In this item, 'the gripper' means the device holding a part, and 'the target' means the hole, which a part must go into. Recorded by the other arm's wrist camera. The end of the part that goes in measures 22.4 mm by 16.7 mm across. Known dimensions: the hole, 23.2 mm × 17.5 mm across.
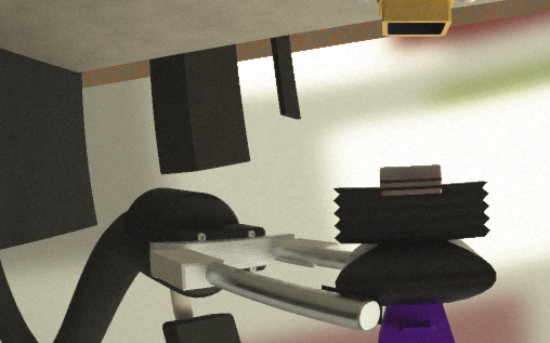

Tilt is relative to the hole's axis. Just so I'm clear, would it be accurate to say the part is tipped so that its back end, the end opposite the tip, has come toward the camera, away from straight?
Yes
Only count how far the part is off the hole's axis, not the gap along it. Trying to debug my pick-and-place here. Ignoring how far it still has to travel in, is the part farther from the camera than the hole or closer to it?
Closer
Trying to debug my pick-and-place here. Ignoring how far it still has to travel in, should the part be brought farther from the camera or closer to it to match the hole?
Farther
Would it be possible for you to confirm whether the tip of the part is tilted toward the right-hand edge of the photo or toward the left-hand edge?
It is tilted toward the left-hand edge.
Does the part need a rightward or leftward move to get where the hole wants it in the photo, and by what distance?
Rightward, 3 mm
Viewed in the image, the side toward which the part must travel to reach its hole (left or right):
Right
